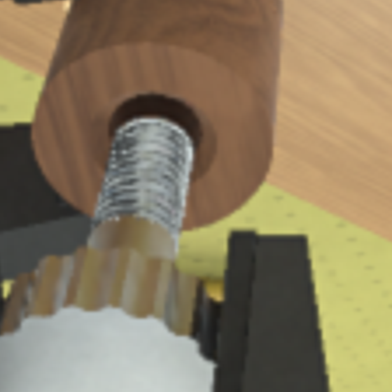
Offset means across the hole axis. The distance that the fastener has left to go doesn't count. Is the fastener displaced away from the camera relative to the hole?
No
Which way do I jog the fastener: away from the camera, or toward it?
away
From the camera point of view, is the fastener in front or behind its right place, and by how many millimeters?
In front, 1.6 mm
